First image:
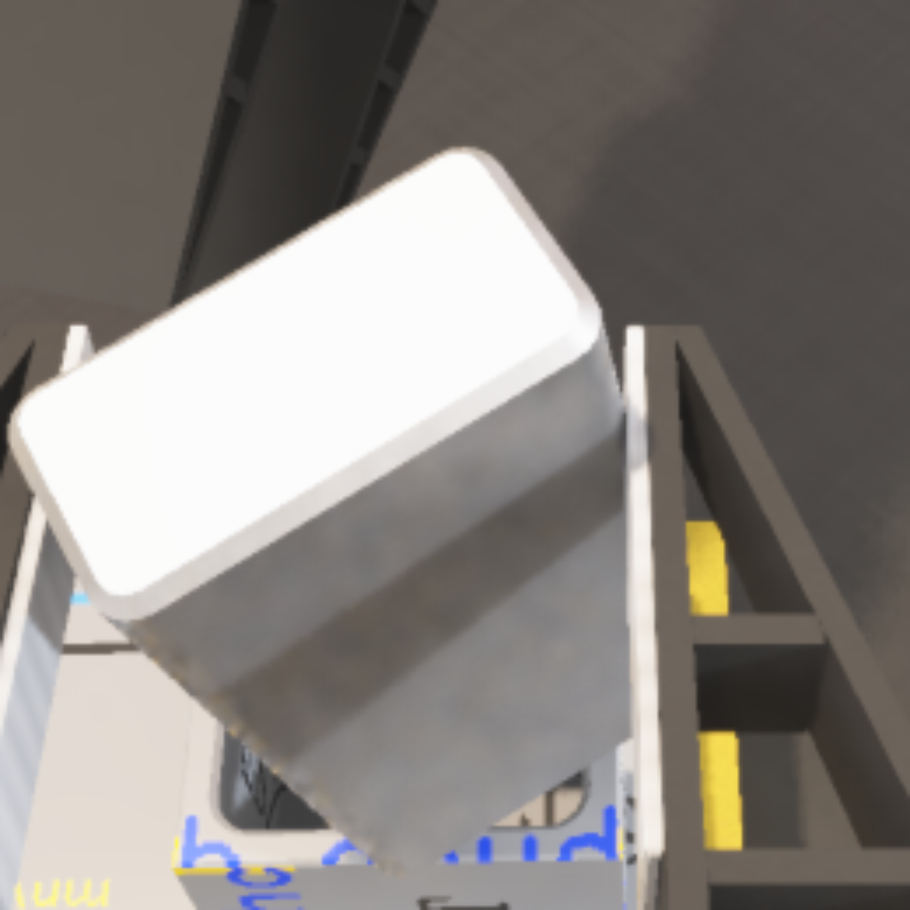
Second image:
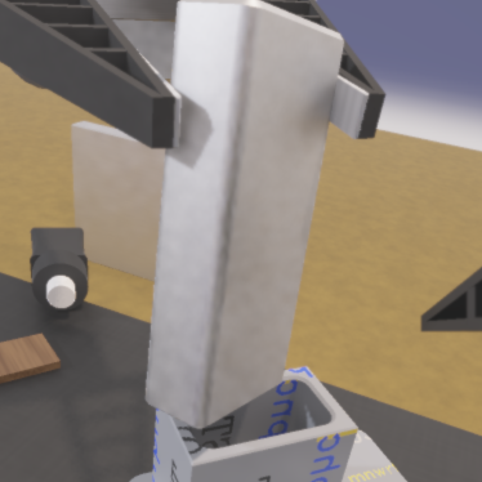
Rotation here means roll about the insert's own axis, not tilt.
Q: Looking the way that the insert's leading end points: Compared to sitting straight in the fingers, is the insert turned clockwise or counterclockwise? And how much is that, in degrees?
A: 31° counterclockwise
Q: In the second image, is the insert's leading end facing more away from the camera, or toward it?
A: away
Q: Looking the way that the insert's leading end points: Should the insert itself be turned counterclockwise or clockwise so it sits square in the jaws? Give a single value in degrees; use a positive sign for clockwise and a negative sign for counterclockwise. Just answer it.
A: 31
